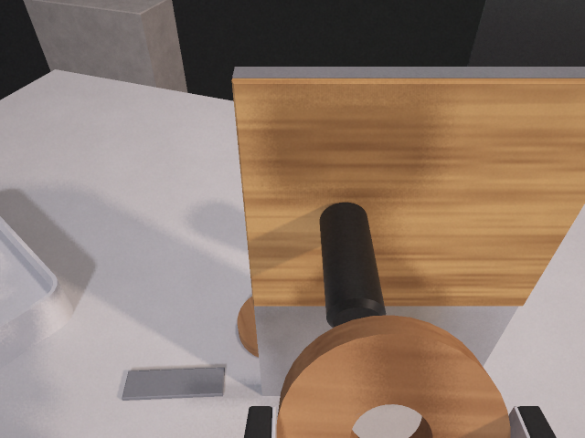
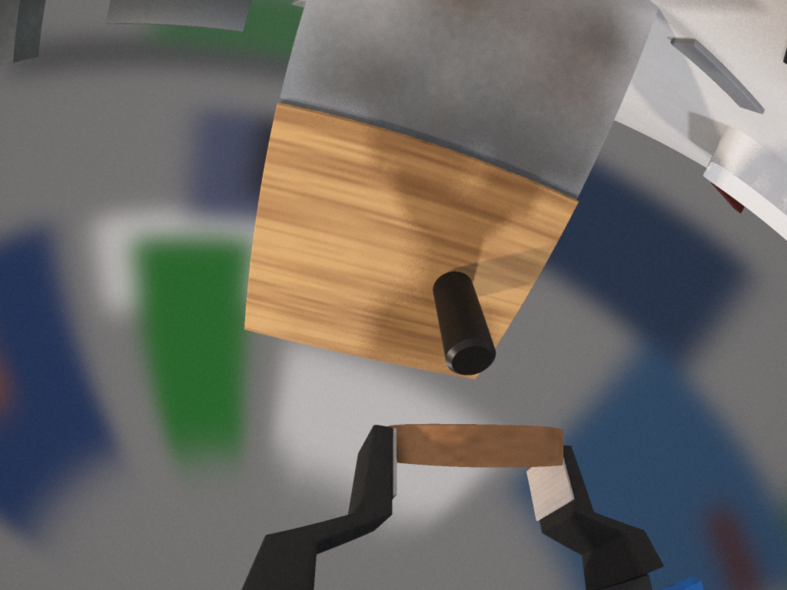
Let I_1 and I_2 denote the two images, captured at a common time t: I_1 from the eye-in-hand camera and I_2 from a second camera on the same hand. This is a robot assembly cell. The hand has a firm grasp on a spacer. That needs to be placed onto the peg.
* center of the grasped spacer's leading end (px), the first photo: (384, 413)
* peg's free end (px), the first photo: (356, 321)
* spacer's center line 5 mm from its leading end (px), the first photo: (387, 427)
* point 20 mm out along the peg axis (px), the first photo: (365, 390)
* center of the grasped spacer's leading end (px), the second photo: (474, 432)
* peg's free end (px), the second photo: (471, 361)
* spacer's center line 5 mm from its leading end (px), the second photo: (473, 450)
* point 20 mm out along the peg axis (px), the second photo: (483, 410)
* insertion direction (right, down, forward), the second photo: [-0.02, -0.57, 0.82]
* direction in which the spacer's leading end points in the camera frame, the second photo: [0.08, -0.91, 0.42]
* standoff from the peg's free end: 2.65 cm
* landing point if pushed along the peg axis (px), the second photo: (460, 364)
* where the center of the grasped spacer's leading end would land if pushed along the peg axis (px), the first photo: (369, 316)
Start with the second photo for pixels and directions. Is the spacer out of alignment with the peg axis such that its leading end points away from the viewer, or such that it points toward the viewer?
toward
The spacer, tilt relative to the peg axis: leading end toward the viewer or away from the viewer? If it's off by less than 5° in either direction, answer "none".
toward
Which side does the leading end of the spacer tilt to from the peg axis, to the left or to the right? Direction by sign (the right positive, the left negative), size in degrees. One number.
14
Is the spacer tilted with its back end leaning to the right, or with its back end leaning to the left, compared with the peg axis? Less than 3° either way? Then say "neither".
left
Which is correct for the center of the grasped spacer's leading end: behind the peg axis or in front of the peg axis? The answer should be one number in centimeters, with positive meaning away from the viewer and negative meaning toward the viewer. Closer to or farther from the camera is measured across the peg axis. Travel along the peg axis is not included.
0.02
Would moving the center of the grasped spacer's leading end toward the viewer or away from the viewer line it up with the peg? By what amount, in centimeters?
0.02 cm toward
